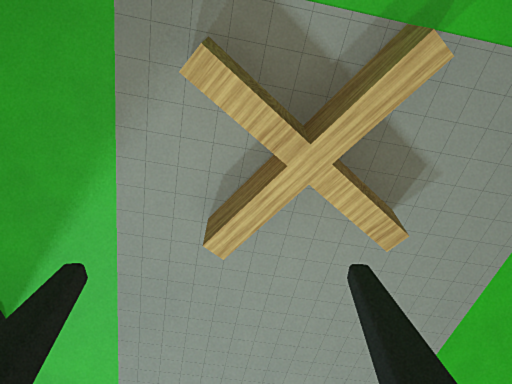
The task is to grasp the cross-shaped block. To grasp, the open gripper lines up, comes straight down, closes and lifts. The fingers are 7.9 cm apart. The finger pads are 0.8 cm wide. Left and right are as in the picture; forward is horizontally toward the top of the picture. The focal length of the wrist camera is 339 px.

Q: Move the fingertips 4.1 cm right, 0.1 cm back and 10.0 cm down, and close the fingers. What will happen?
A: It's held firmly, and lifts cleanly.

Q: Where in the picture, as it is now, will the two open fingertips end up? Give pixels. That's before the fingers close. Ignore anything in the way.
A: (235, 146) and (376, 147)
